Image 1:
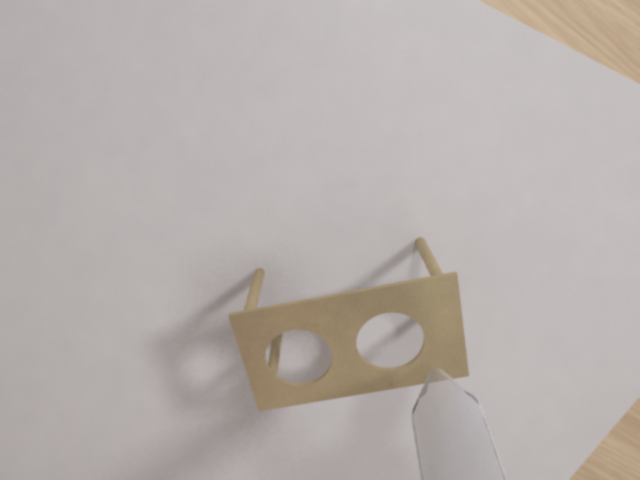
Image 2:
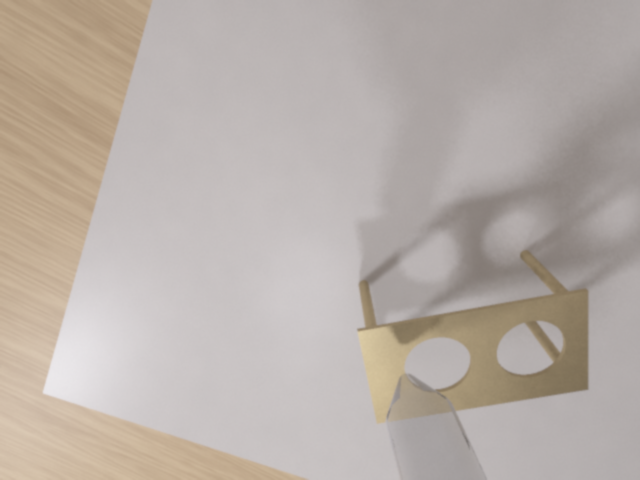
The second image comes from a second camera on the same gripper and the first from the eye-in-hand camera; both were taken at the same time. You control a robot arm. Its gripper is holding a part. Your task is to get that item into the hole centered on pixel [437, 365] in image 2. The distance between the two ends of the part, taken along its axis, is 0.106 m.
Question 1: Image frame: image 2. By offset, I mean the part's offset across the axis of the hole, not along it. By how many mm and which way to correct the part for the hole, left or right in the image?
13 mm right
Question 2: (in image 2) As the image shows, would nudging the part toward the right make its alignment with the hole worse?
No
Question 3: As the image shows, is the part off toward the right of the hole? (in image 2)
No
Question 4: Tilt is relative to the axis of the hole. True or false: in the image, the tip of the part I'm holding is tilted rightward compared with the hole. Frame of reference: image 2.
False
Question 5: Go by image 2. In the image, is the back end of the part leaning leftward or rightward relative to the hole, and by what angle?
Rightward, 4°
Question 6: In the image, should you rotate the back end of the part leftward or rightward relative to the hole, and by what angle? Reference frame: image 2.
Leftward, 4°
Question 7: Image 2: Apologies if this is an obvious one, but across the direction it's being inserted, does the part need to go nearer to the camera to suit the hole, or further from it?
further
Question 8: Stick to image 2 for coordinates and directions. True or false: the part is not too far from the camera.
True
